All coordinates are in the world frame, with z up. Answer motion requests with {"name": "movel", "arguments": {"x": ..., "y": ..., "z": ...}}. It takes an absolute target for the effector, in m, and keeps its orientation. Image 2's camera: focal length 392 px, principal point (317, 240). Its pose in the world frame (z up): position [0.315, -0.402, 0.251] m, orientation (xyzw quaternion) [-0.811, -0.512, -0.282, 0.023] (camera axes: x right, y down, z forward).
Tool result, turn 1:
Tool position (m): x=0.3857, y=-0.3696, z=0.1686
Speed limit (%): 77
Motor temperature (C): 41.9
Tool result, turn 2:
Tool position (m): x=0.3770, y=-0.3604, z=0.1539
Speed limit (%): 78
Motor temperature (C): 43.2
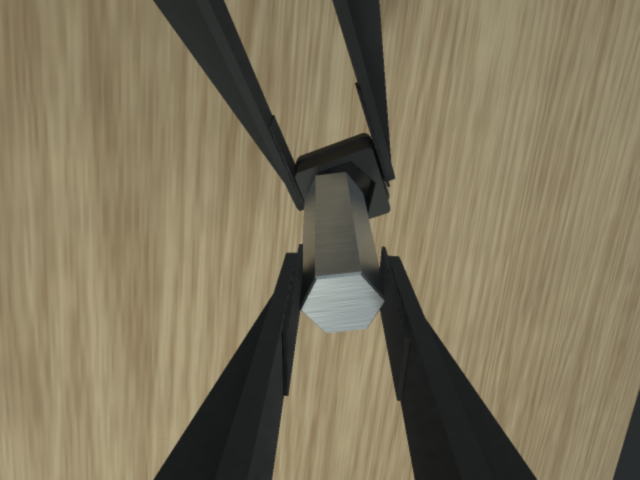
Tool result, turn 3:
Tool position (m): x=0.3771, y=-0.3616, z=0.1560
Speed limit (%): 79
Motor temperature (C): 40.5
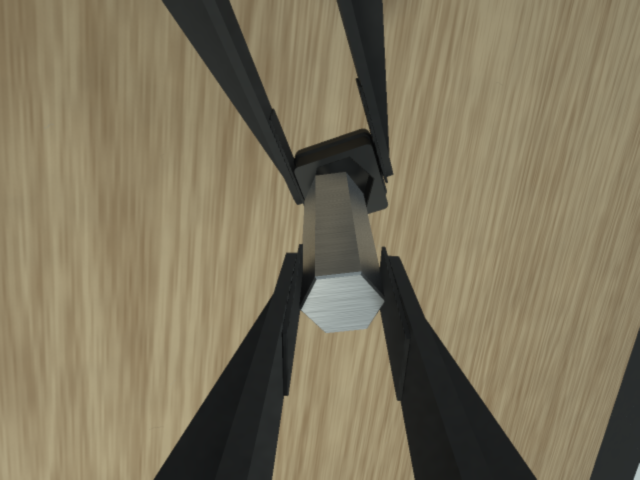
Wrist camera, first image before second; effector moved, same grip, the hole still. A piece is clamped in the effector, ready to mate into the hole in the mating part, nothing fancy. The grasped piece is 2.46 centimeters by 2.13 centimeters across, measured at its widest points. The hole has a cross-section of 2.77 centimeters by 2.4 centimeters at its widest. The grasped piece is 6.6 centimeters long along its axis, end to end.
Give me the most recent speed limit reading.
79%
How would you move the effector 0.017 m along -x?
{"name": "movel", "arguments": {"x": 0.3601, "y": -0.3616, "z": 0.1560}}
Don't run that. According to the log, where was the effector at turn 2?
x=0.3770, y=-0.3604, z=0.1539
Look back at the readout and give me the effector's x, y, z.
x=0.3771, y=-0.3616, z=0.1560
